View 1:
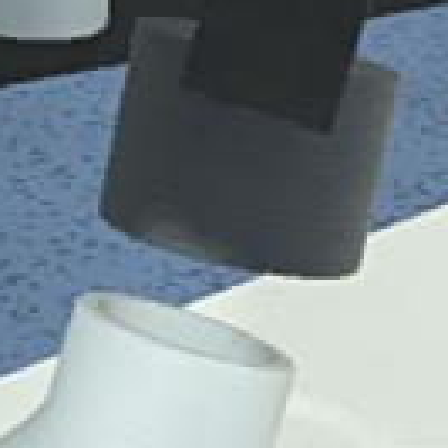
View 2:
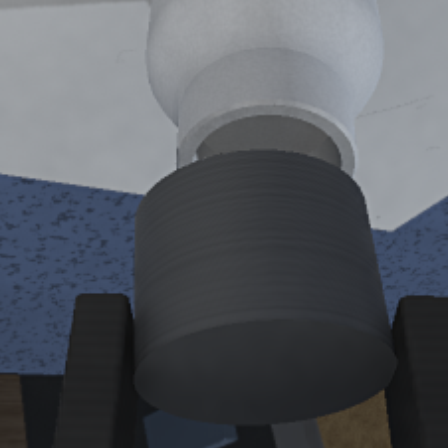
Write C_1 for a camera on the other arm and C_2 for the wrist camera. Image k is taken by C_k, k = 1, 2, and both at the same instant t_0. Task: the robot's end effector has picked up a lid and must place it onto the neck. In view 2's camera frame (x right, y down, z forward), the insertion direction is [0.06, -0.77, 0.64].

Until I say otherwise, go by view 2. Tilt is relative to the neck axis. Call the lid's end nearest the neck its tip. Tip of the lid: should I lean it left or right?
Right.
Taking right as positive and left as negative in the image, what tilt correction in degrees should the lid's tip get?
4°
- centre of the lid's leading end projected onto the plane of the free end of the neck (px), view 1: (200, 329)
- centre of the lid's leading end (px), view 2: (249, 221)
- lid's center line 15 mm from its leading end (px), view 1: (249, 139)
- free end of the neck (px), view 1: (187, 330)
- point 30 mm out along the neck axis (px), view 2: (270, 306)
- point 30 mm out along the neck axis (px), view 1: (249, 131)
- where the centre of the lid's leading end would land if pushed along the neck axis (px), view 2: (248, 162)
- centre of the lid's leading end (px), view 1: (228, 239)
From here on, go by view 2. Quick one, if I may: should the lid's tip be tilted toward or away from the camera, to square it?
Away
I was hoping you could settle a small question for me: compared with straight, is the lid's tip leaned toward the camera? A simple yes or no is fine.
Yes
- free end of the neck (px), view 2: (266, 169)
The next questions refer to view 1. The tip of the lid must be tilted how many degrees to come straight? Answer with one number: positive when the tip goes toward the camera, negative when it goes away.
+4°
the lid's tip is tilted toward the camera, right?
no
